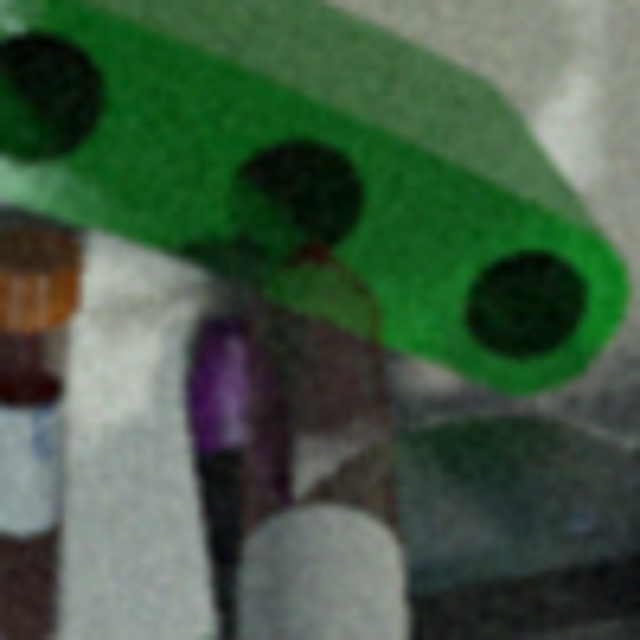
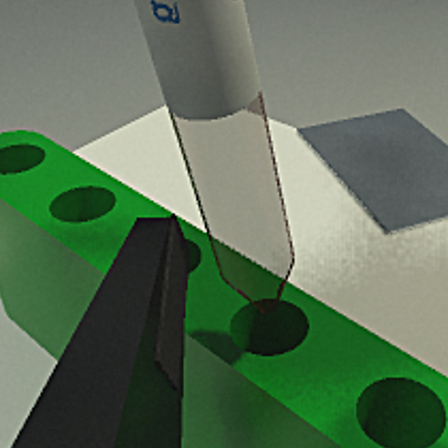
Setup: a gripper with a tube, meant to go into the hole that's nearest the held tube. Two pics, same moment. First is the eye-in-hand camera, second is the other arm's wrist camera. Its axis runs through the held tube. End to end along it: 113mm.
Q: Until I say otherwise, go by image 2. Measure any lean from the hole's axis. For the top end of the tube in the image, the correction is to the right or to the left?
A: right
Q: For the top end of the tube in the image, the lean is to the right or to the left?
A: left
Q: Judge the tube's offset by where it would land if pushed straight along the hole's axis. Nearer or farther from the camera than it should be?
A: nearer
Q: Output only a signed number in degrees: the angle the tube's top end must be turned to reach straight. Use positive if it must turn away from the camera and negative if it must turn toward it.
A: 5.6
